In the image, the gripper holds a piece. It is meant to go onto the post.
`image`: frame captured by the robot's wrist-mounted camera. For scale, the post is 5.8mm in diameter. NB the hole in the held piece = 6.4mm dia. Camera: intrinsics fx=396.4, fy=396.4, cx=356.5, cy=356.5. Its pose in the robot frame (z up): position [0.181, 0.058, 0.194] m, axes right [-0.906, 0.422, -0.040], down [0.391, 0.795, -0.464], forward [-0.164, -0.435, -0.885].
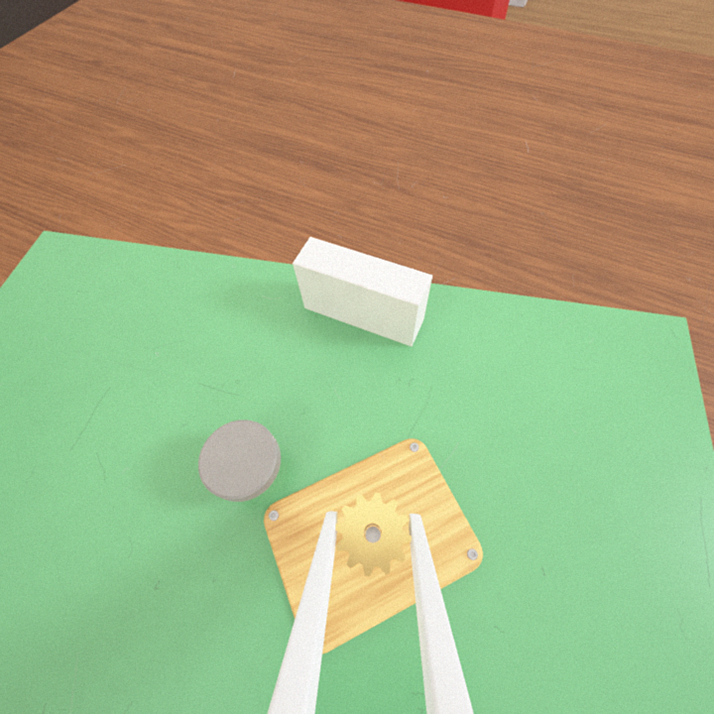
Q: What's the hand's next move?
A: It's lined up and straight, so guide it straight on.

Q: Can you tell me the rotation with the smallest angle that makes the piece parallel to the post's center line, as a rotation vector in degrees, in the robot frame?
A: [0, -1, 0]

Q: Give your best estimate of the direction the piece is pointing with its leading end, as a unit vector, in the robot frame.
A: [-0.01, 0.00, -1.00]

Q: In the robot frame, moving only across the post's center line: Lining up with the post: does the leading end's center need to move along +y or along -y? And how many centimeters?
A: 0.00 cm

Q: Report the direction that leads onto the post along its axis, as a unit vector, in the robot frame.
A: [0.00, 0.00, -1.00]
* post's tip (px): (373, 534)
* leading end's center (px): (373, 534)
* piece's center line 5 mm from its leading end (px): (372, 533)
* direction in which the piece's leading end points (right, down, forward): [0.05, 0.46, 0.89]
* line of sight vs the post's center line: 4°

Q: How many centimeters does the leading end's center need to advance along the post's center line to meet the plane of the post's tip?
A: Hard to tell when looking along the axis: roughly 0.00 to 1.10 cm. A look from the side would help.
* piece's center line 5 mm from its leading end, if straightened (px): (373, 533)
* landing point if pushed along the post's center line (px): (373, 534)
